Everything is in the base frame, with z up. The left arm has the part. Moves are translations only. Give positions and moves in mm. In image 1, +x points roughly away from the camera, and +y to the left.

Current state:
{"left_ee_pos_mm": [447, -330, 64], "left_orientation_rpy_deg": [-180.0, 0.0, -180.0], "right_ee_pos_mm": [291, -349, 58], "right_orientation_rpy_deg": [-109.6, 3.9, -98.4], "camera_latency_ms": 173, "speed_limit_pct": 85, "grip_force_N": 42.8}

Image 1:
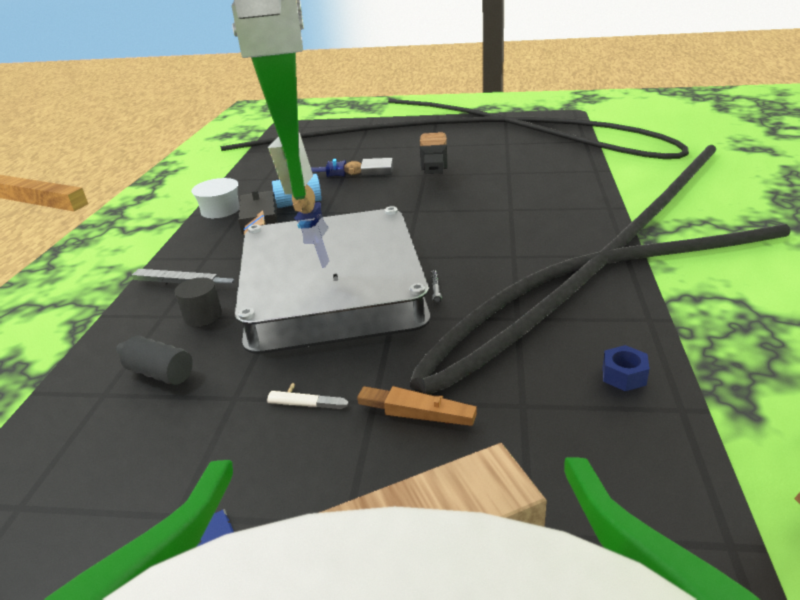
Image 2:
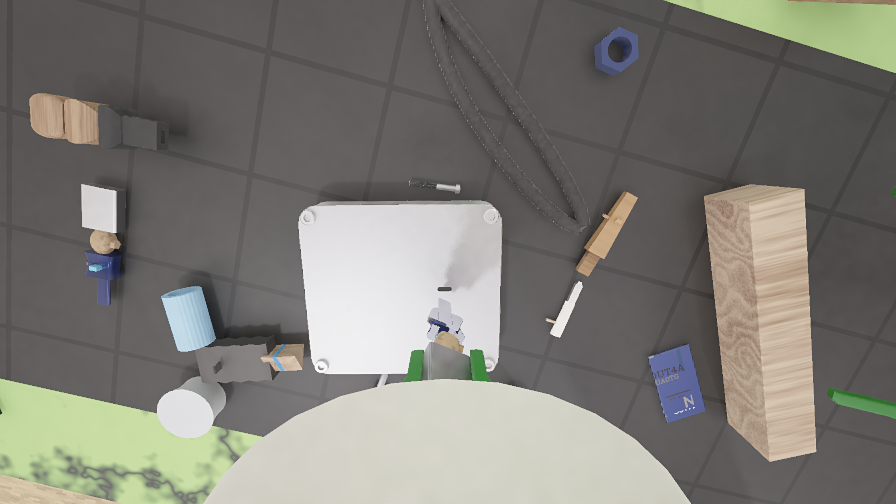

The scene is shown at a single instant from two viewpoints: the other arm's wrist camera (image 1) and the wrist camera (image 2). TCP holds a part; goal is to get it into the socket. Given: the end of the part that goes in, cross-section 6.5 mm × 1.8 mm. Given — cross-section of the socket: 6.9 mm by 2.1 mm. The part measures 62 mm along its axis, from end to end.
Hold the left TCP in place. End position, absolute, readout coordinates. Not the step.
[447, -330, 64]

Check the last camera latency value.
173 ms

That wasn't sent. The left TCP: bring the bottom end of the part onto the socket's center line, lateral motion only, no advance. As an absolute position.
[447, -334, 64]
